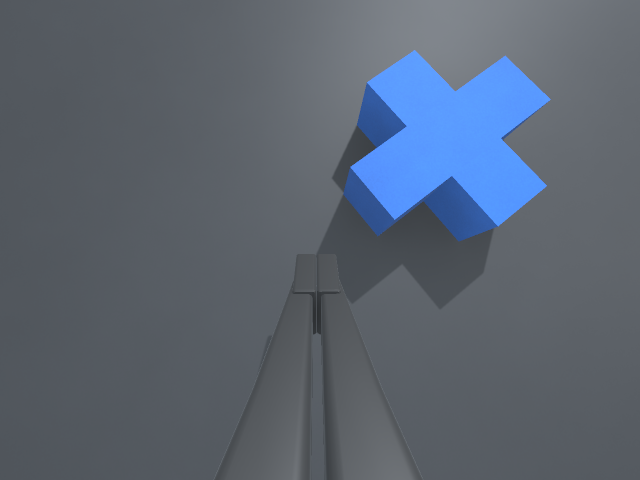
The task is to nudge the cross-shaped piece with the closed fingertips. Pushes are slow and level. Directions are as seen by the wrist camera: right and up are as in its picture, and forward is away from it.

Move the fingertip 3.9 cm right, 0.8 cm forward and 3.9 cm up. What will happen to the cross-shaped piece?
It slides along with almost no turn.
